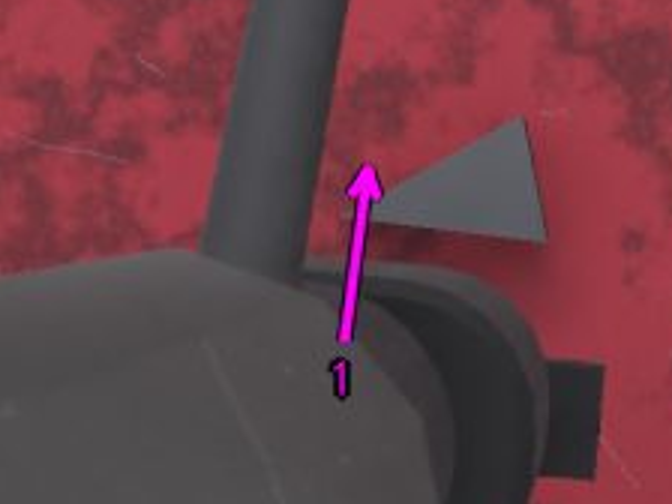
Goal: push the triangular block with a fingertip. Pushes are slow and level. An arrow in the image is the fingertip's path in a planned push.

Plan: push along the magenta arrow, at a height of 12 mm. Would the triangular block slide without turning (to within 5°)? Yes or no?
No
